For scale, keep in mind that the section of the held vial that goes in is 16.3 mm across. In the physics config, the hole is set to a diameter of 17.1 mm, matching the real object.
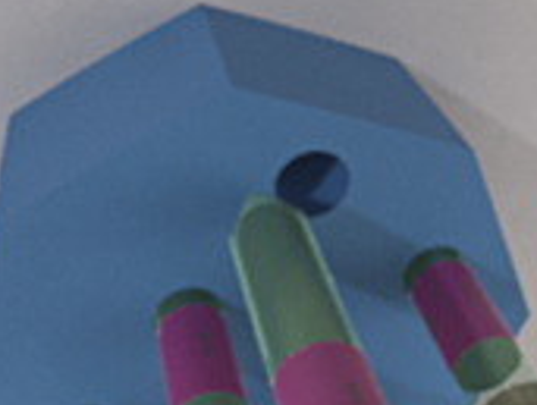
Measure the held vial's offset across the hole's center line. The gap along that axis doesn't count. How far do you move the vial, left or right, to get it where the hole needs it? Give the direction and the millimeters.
12.4 mm right
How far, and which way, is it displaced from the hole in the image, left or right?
12.4 mm left
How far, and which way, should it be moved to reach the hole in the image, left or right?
12.4 mm right
